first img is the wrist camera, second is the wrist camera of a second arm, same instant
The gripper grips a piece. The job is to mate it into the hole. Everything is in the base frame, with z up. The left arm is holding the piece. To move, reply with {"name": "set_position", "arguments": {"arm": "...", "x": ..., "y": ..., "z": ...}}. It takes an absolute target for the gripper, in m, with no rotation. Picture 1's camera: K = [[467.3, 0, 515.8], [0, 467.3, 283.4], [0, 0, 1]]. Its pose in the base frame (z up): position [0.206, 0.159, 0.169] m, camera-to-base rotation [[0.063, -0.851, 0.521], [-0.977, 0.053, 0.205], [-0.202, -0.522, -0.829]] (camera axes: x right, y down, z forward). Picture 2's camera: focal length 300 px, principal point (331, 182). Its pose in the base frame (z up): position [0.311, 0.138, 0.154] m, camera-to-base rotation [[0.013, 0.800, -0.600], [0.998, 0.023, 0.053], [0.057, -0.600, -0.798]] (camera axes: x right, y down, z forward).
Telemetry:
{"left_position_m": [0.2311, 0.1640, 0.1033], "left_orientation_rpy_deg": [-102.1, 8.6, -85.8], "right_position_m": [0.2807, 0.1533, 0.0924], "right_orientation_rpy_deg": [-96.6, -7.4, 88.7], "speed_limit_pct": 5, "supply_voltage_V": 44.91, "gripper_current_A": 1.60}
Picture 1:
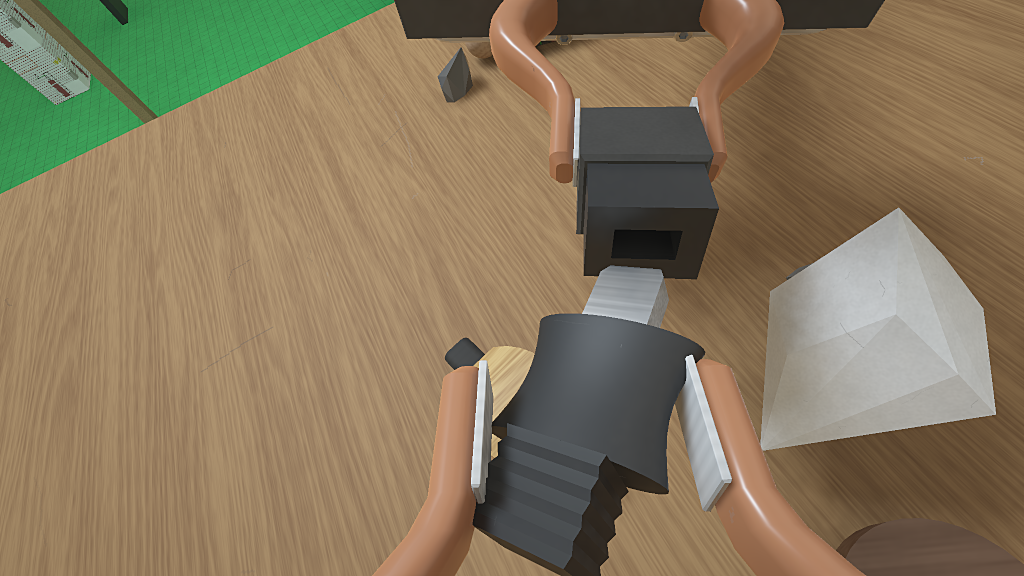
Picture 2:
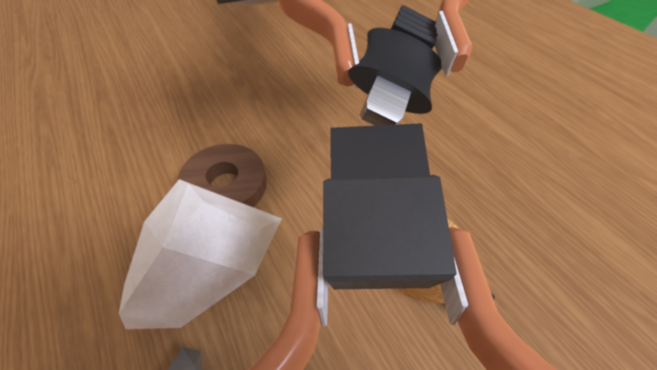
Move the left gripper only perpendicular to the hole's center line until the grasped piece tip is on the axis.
{"name": "set_position", "arguments": {"arm": "left", "x": 0.2312, "y": 0.1621, "z": 0.1037}}
